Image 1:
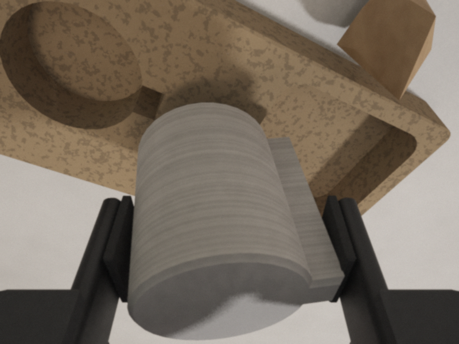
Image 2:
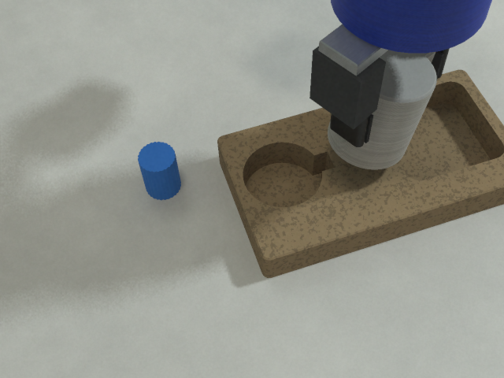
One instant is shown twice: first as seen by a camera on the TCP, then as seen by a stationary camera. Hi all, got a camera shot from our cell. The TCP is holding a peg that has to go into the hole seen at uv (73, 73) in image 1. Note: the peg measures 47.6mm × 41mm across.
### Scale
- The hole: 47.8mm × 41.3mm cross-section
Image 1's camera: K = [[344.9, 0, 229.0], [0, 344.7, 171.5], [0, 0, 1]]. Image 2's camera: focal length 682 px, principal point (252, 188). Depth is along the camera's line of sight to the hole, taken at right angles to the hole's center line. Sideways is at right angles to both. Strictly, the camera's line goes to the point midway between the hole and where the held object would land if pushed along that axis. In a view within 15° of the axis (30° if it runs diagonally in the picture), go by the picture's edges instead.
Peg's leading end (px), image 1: (203, 154)
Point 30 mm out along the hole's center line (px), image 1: (31, 131)
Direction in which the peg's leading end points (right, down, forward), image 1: [-0.14, -0.71, 0.69]
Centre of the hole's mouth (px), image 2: (282, 173)
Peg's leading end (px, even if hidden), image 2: (366, 139)
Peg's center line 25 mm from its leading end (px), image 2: (379, 106)
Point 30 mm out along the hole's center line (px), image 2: (283, 138)
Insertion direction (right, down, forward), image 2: [0.03, 0.55, 0.83]
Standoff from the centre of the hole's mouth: 1.21 cm
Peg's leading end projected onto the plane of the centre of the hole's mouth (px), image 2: (363, 153)
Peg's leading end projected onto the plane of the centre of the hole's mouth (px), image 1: (205, 132)
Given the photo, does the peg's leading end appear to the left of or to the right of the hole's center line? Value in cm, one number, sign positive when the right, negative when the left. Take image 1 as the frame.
4.48
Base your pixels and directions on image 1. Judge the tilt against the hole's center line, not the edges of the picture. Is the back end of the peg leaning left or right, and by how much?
Right, 9°
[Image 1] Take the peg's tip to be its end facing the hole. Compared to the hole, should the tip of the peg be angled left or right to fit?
Right.
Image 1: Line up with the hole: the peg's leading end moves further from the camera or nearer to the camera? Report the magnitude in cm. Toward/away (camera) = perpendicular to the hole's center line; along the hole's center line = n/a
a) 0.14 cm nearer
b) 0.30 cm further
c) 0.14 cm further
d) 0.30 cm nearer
d
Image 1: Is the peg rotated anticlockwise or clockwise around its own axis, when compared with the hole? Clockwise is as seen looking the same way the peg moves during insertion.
Anticlockwise
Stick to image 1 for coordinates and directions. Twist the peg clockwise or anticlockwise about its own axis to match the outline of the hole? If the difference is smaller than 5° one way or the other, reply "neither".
Clockwise
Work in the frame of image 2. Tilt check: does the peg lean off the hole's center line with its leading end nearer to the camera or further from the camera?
Nearer
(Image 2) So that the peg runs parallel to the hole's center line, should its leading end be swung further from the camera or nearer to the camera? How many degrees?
4° further
